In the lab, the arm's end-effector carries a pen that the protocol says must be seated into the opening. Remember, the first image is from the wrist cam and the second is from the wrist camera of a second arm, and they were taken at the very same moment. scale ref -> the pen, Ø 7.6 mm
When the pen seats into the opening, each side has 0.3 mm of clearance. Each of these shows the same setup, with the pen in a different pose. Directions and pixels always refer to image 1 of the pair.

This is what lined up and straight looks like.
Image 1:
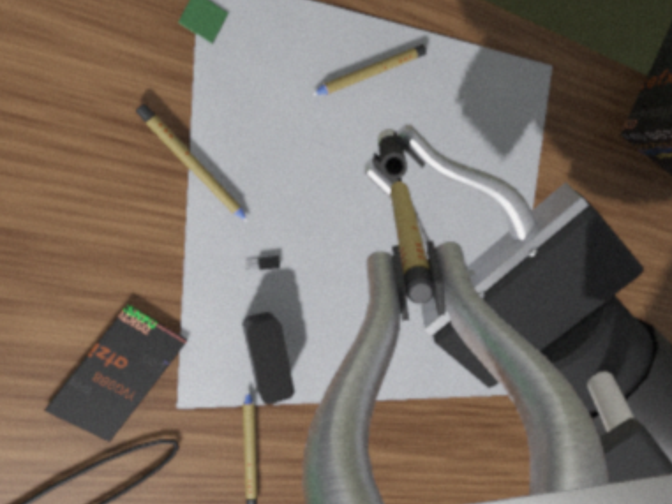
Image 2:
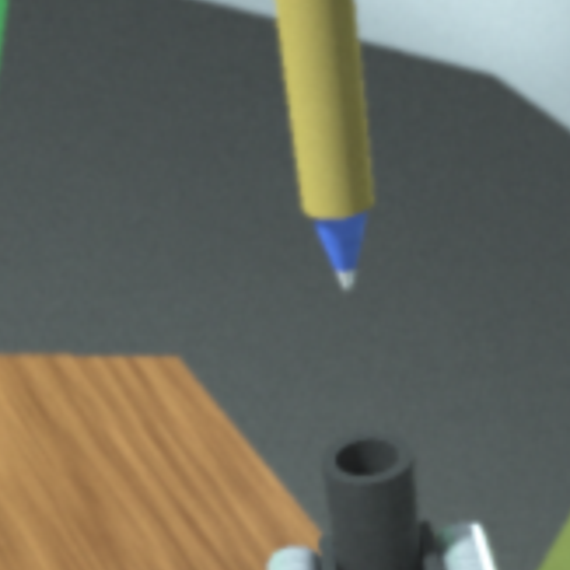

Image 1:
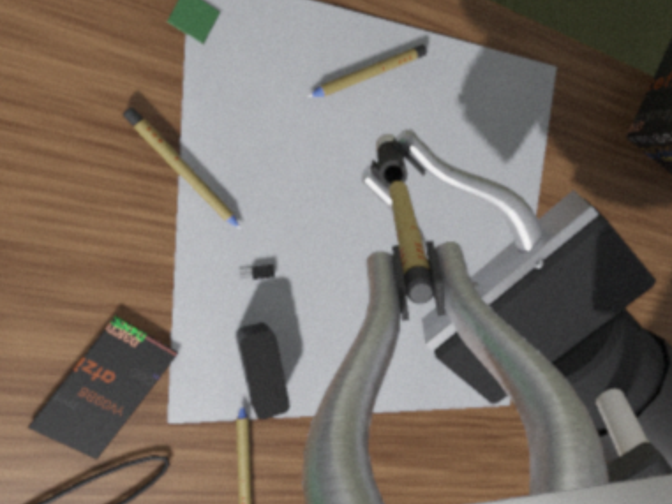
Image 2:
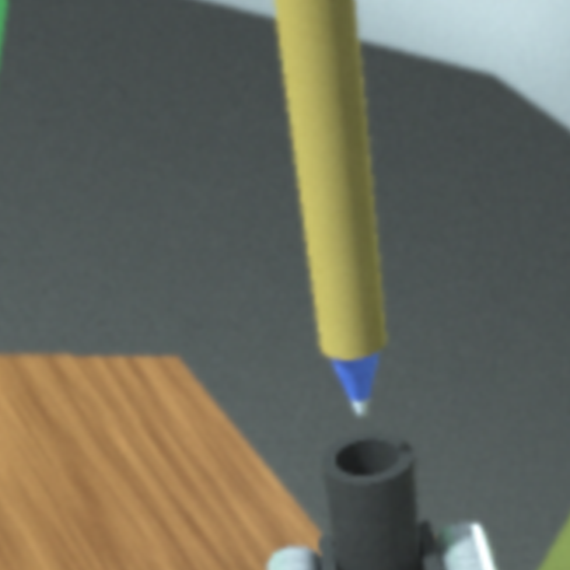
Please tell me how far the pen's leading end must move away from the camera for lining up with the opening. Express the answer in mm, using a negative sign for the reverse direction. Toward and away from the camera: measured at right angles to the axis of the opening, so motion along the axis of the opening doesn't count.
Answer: -1.3

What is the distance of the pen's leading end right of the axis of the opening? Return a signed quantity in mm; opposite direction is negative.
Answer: 0.6
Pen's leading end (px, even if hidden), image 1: (396, 182)

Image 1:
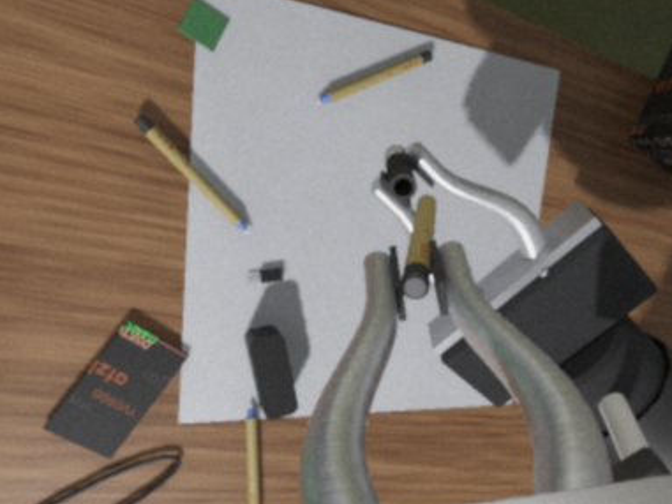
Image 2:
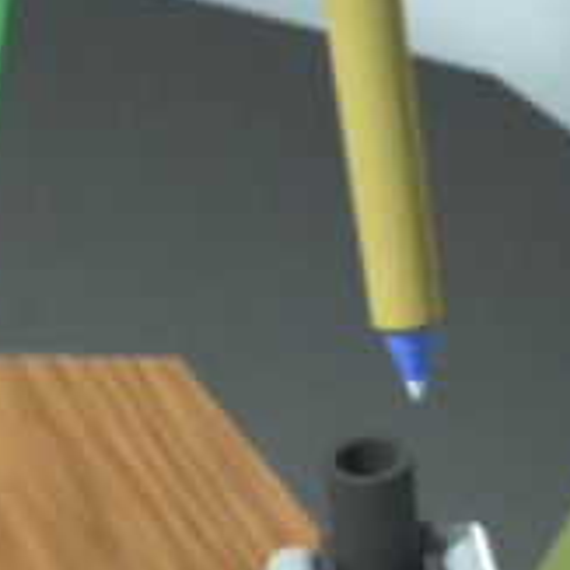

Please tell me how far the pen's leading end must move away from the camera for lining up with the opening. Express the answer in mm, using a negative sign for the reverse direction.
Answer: -2.7

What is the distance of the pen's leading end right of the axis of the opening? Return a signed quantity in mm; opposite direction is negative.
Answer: 8.6
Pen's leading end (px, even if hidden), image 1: (427, 197)

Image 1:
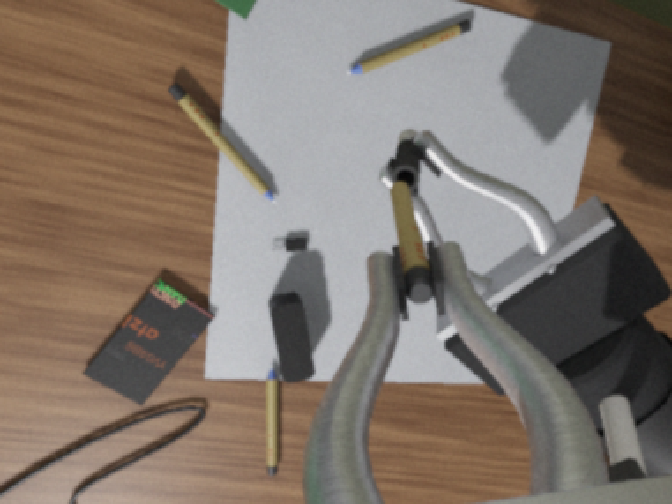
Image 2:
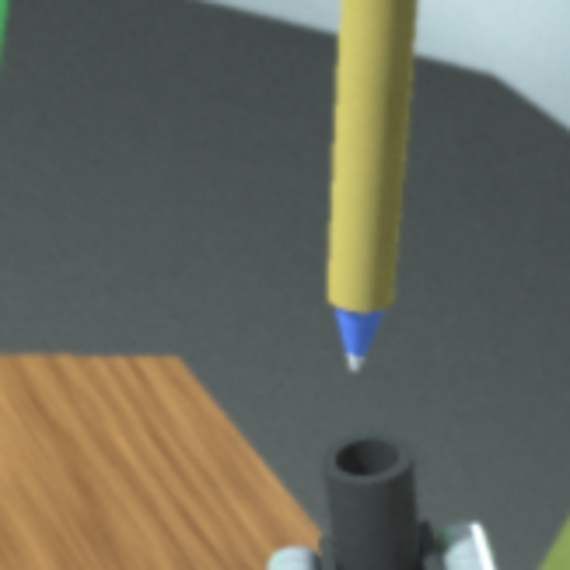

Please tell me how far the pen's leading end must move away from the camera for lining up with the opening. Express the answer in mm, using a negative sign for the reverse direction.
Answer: 2.3

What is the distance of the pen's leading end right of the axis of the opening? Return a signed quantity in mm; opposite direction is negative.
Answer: -2.9
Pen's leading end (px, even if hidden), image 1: (397, 183)

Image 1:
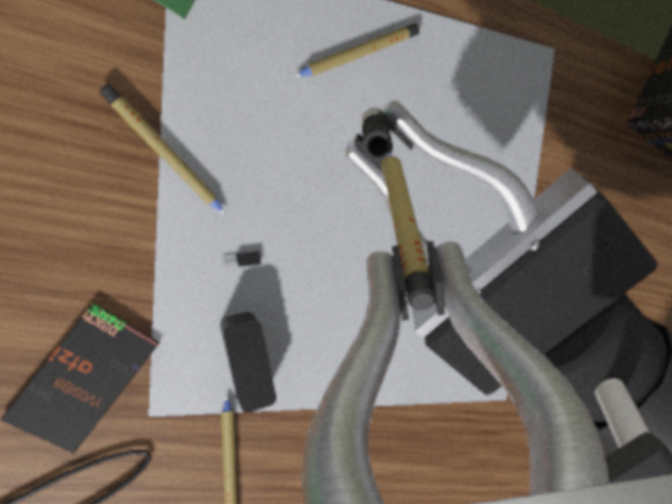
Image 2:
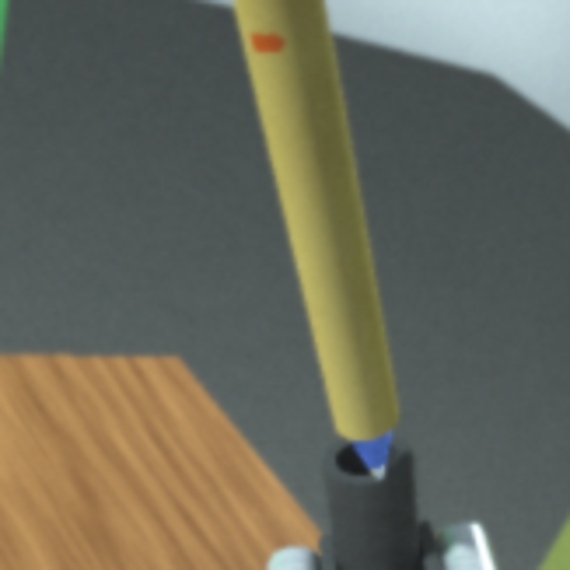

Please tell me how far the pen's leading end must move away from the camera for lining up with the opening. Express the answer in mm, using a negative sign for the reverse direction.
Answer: -3.4

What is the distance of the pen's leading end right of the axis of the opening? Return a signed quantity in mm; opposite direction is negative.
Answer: 3.7
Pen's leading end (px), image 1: (389, 154)

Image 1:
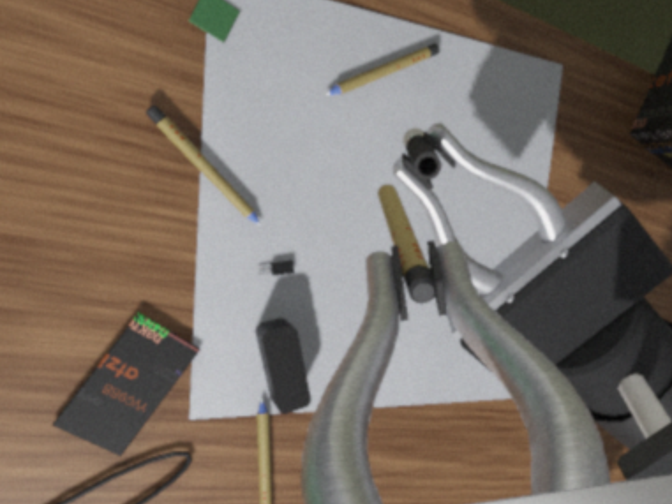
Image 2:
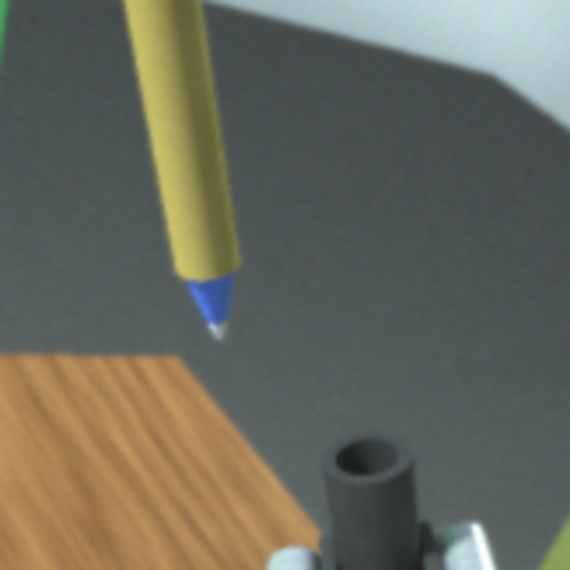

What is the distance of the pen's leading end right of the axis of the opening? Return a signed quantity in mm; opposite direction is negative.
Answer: -19.1
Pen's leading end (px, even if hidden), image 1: (384, 185)
